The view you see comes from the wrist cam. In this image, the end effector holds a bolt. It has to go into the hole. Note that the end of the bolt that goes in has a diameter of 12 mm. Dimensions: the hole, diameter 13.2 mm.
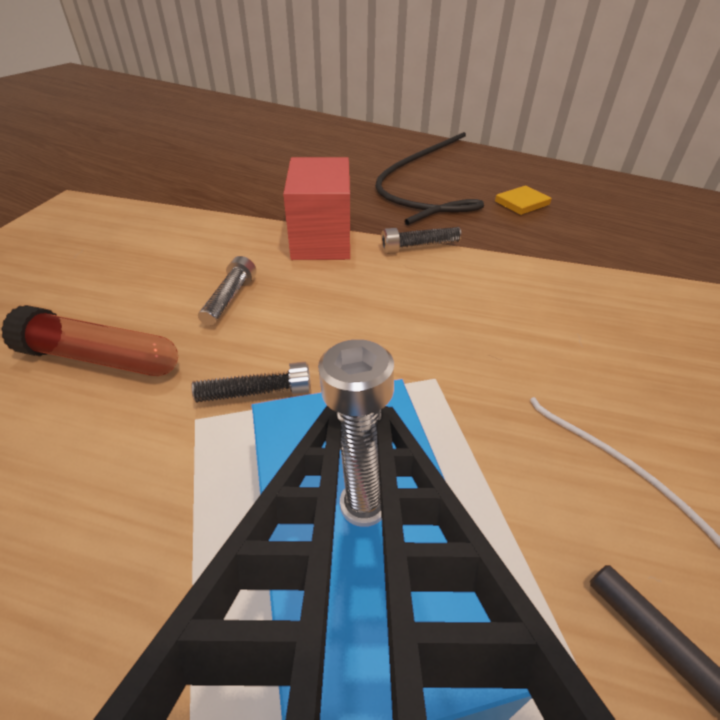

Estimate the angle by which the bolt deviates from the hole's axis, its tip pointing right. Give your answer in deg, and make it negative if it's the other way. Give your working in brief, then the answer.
Tip at [364, 497]
50 mm back along its center line: [357, 388]
If it were straight, that would be at [366, 393]
The difference has a component of 9.3 px left
At about 3.92 px/mm, that's 9.3 / 3.92 = 2.4 mm
Its tail end leans asin(2.4 / 50) = 3° that way, so its tip points right
So: 3
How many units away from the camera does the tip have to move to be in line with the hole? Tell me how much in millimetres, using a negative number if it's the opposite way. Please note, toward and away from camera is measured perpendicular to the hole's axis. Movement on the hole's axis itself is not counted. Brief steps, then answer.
Tip at [364, 497], hole at [364, 499]
Gap along the axis ≈ 0.5 mm
Pushed straight in, it lands at [364, 498]
Its miss has a component of 1.1 px farther from the camera
Scale that way ≈ 2.76 px/mm
Offset = 1.1 / 2.76 = 0.4 mm
So: -0.4
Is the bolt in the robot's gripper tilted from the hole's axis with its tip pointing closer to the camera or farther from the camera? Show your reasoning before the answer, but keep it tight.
If it were straight, the bolt would be seen about 30° from end-on
It's seen about 33° from end-on
Its tail end leans 33 - 30 = 3° farther from the camera, so its tip points closer to the camera
So: closer
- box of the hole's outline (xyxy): [343, 482, 384, 518]
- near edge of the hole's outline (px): [363, 518]
